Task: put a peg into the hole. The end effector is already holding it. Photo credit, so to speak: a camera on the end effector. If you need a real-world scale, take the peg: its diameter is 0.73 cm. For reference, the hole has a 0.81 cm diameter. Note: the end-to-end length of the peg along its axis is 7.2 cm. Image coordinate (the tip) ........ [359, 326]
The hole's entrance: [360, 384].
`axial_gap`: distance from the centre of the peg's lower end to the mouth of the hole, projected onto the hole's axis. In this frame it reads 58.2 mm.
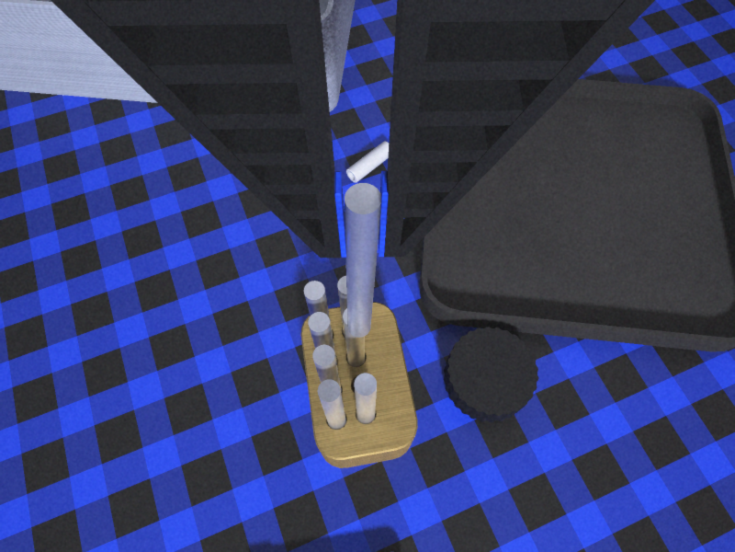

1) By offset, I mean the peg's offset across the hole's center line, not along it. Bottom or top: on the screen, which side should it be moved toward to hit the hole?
bottom
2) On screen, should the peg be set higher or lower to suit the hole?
lower
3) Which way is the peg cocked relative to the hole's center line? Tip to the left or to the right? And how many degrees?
1° left
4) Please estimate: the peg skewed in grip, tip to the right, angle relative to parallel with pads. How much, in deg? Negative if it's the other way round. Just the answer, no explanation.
-1
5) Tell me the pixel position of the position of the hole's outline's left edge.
[351, 384]
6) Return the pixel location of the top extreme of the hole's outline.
[360, 375]
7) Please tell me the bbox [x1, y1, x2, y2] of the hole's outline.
[351, 375, 370, 394]
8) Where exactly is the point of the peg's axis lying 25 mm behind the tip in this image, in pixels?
[360, 294]
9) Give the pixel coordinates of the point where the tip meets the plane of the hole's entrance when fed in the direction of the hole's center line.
[361, 375]
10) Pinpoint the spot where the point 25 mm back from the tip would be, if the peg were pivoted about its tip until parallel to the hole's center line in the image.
[357, 294]
